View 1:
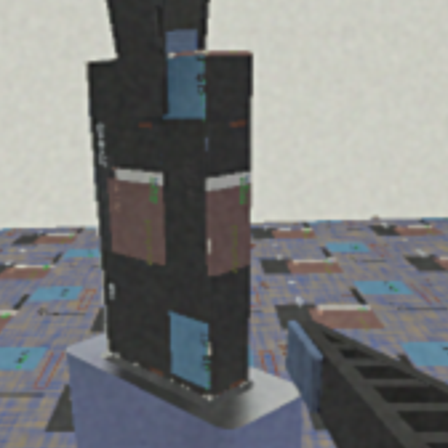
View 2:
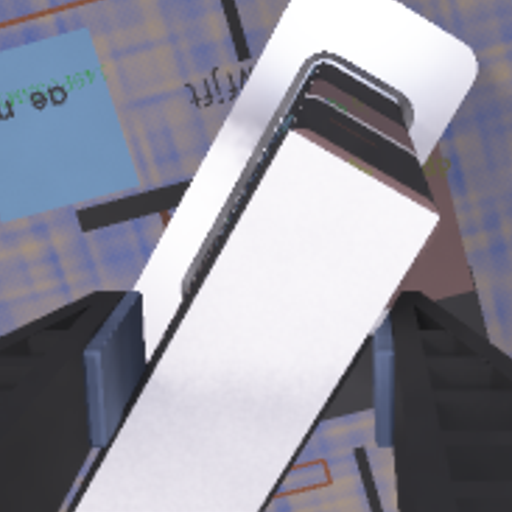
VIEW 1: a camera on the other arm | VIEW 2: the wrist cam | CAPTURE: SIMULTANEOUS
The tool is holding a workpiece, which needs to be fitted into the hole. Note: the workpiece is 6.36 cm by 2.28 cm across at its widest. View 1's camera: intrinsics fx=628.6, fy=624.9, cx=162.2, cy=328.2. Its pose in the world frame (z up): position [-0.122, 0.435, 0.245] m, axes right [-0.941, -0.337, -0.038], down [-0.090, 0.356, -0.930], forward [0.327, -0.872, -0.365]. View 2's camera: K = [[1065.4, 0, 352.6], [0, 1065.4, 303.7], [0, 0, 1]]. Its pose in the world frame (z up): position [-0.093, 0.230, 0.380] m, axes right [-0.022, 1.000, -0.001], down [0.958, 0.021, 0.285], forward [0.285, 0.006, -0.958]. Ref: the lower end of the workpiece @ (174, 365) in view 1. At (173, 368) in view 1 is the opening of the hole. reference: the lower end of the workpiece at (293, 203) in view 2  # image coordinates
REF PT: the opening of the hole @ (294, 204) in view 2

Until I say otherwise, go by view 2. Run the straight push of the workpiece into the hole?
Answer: Yes. It's lined up and straight, so push it straight in.
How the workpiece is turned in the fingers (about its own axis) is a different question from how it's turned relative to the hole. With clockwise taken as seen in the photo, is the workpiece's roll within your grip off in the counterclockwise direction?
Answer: No
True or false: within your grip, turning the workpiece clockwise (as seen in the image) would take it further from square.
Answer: True
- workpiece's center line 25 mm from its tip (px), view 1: (172, 307)
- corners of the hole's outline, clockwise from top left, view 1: (101, 354), (144, 339), (254, 384), (209, 405)
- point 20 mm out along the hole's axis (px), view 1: (171, 322)
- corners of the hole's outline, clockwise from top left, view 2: (318, 52), (412, 108), (272, 344), (182, 295)
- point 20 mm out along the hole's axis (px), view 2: (289, 222)
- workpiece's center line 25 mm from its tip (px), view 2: (286, 226)
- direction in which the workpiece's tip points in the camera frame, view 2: [0.00, -0.29, 0.96]
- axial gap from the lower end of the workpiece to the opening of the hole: 0.0012 m
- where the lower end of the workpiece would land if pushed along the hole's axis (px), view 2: (293, 202)
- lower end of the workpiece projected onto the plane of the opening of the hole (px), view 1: (174, 368)
